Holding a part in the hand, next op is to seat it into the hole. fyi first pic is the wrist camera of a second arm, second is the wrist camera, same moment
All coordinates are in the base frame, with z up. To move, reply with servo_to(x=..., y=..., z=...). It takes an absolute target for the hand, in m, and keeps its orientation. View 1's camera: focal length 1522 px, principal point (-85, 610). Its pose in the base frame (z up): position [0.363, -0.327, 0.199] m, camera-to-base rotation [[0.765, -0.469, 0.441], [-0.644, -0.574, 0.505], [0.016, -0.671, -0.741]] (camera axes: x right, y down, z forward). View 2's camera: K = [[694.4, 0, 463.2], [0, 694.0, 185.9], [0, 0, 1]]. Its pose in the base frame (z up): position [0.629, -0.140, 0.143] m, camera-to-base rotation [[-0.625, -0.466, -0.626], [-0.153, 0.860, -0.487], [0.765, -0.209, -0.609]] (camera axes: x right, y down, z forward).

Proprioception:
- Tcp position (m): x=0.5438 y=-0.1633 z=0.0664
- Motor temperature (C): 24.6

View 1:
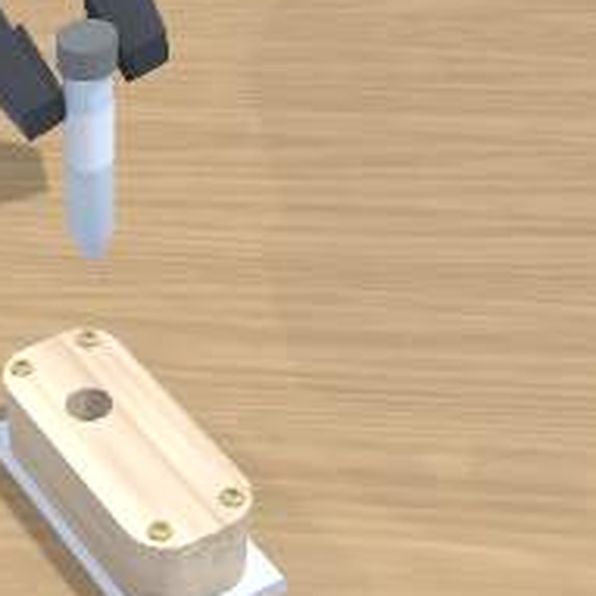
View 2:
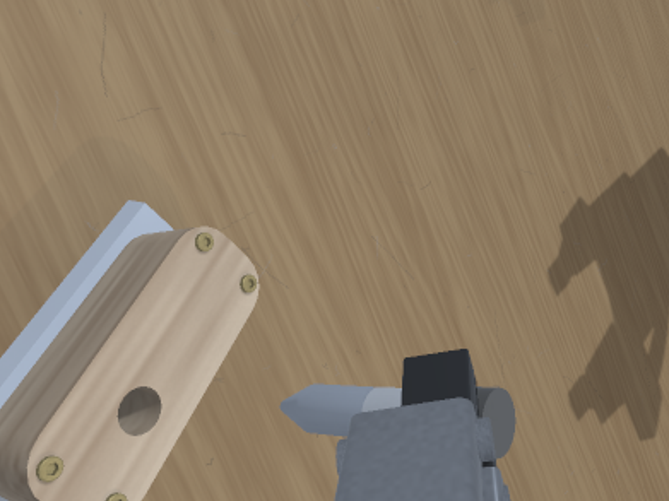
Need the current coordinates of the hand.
x=0.5438 y=-0.1633 z=0.0664
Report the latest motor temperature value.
24.6 C
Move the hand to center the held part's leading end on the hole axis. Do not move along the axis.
servo_to(x=0.5450, y=-0.1596, z=0.0664)
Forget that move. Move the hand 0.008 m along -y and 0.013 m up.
servo_to(x=0.5438, y=-0.1713, z=0.0794)
